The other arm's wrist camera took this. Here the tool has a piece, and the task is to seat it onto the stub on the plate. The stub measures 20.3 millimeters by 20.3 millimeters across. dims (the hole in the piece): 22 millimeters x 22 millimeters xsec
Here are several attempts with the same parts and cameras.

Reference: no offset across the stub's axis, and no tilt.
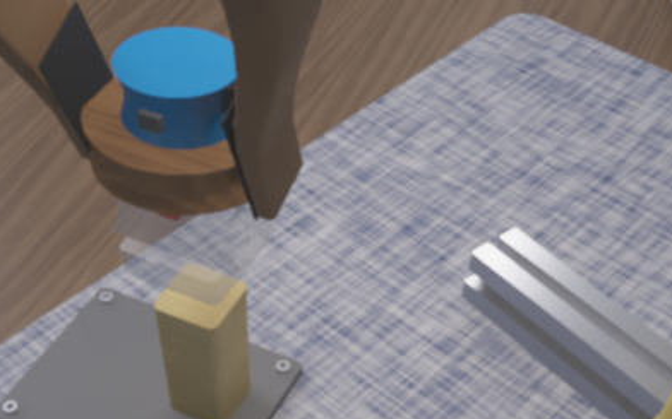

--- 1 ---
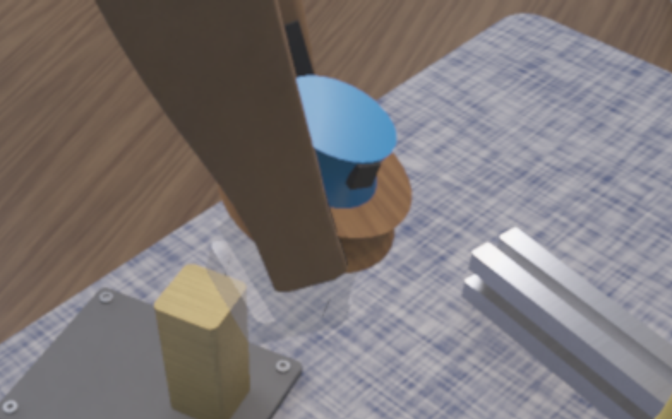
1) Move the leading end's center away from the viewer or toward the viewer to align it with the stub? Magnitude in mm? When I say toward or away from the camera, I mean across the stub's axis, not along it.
10 mm away
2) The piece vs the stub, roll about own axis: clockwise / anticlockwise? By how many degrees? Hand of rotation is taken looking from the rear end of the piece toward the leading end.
34 degrees clockwise
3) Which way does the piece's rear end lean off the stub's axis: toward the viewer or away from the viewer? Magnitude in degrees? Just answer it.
1 degree toward

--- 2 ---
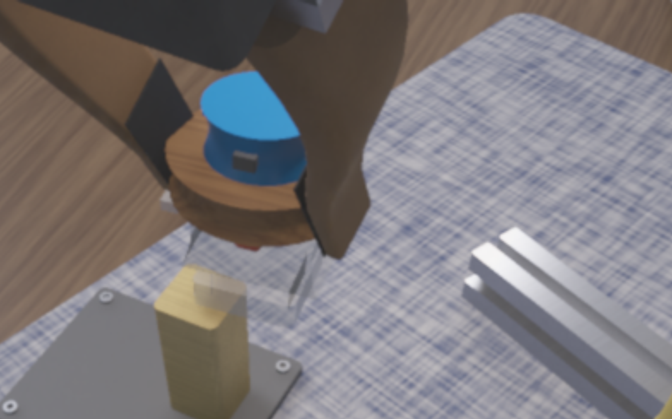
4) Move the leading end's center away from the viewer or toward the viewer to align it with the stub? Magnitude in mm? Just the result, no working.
2 mm toward
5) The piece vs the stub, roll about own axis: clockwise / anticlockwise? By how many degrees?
9 degrees anticlockwise
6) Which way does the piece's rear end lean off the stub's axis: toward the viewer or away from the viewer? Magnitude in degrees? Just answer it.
0 degrees

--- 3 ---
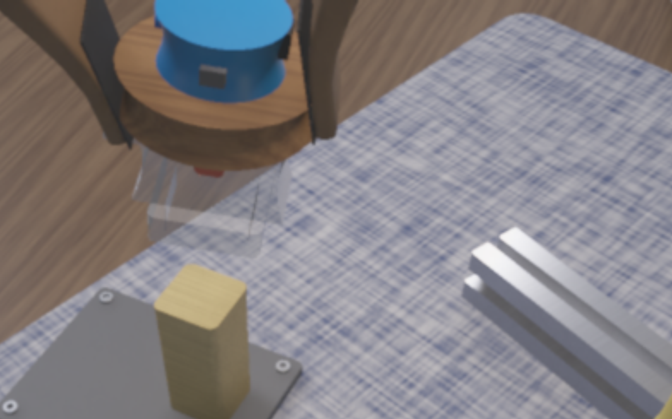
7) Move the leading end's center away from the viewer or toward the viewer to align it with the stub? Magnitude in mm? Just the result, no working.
7 mm toward
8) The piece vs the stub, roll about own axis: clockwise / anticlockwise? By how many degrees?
20 degrees anticlockwise
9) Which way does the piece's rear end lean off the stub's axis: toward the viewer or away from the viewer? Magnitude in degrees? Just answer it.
4 degrees toward

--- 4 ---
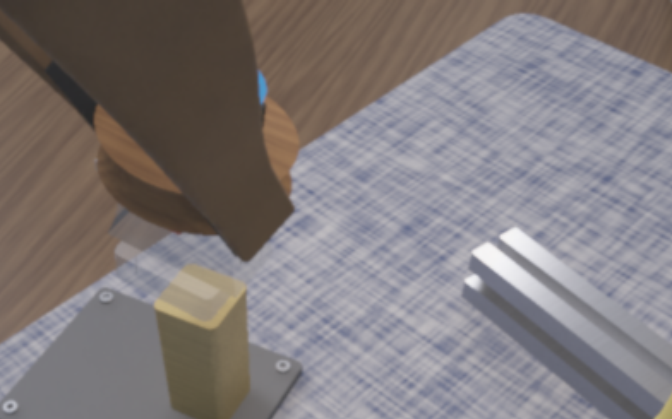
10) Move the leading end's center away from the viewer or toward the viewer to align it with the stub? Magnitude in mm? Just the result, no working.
3 mm away
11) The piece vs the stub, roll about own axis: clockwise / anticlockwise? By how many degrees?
1 degree clockwise
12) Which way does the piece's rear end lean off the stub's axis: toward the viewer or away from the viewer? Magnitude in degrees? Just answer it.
3 degrees toward

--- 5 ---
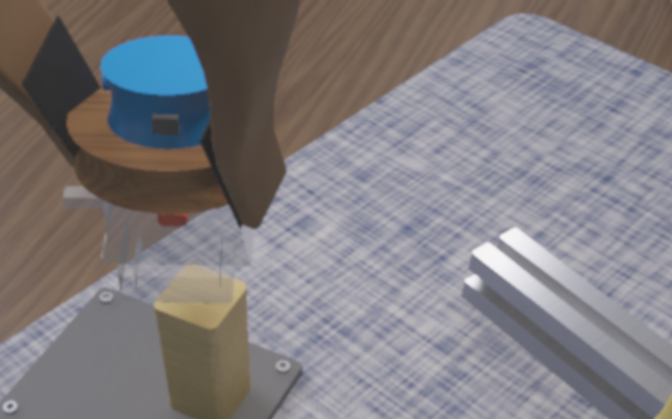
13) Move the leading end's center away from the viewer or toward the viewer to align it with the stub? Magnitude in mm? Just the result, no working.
3 mm away
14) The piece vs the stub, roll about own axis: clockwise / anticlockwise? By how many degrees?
28 degrees anticlockwise
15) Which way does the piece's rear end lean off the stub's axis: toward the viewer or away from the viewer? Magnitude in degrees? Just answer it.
4 degrees away
